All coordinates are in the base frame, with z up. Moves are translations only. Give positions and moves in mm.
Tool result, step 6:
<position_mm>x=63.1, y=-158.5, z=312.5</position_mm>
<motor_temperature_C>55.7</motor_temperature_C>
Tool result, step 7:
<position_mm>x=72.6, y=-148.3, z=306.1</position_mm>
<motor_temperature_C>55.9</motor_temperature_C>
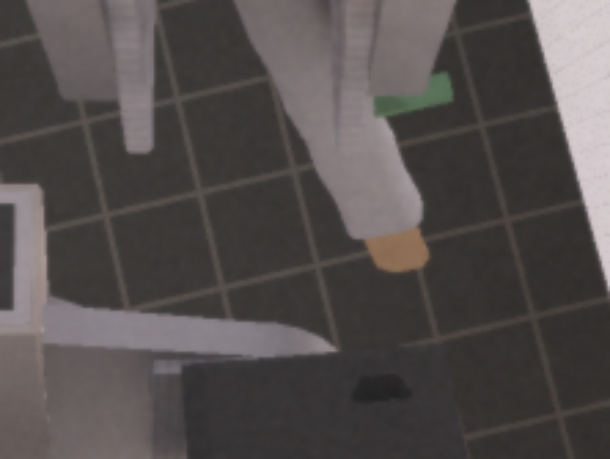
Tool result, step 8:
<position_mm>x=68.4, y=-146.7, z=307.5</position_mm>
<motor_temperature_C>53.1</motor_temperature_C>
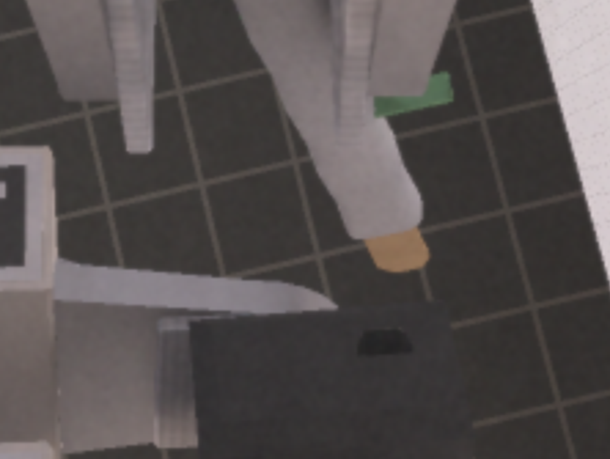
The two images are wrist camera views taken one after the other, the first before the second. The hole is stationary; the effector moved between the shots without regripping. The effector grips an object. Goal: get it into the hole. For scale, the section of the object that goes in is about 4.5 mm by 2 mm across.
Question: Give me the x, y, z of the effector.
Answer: x=68.4, y=-146.7, z=307.5
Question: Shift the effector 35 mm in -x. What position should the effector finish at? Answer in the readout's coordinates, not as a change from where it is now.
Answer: x=33.4, y=-146.7, z=307.5
